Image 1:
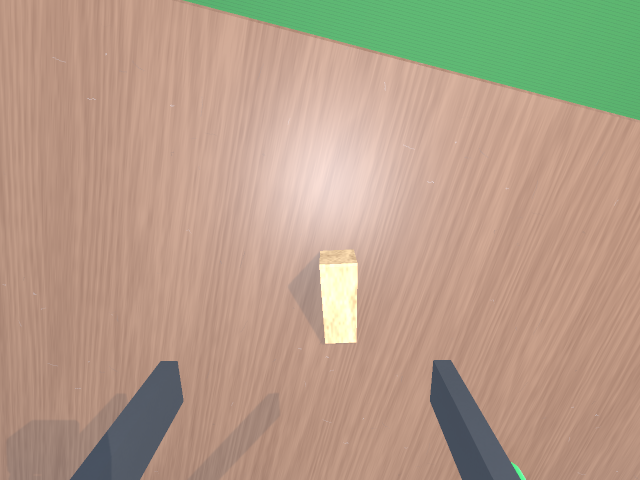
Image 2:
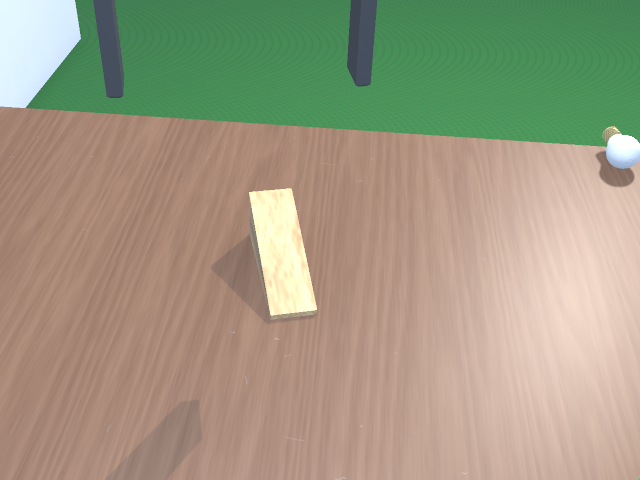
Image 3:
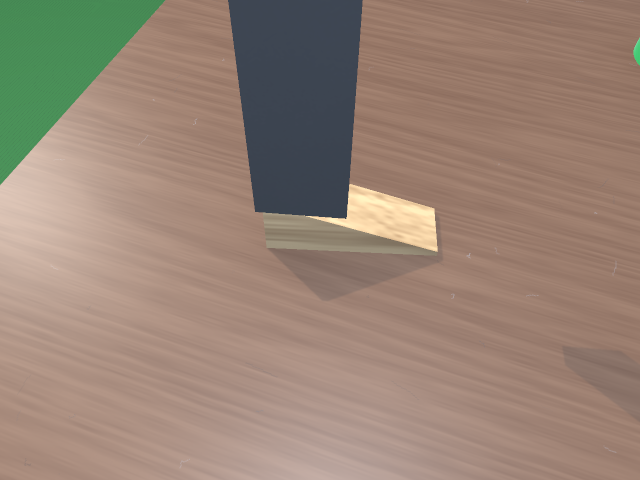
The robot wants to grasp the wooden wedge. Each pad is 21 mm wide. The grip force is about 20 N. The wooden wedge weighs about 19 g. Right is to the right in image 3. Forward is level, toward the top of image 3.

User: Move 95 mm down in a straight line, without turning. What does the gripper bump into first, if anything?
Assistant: Nothing
